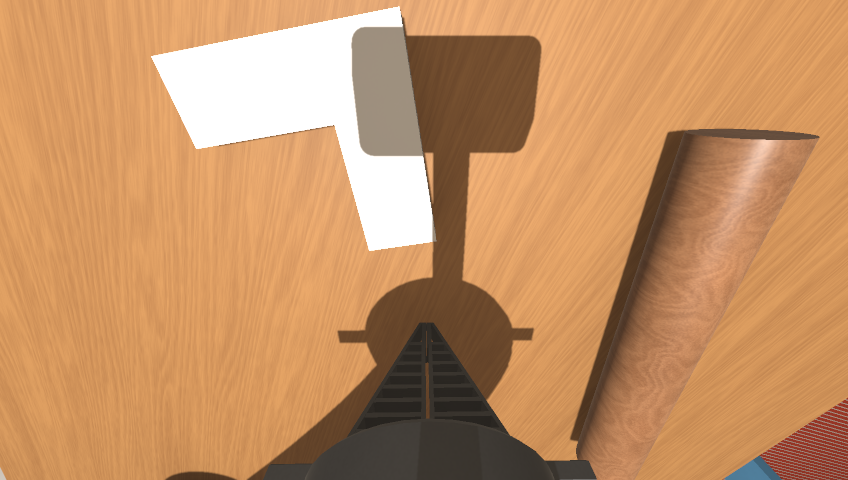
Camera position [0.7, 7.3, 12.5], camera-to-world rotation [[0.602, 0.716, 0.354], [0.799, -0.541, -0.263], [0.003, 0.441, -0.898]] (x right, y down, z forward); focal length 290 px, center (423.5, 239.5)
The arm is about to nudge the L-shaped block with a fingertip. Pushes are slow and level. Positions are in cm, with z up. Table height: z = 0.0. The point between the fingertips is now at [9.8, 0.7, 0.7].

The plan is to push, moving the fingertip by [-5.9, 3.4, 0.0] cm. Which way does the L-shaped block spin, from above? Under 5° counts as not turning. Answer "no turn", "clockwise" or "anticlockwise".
anticlockwise

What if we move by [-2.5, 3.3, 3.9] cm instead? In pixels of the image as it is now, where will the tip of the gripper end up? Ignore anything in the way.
[460, 323]

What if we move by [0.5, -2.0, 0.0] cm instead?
[403, 352]
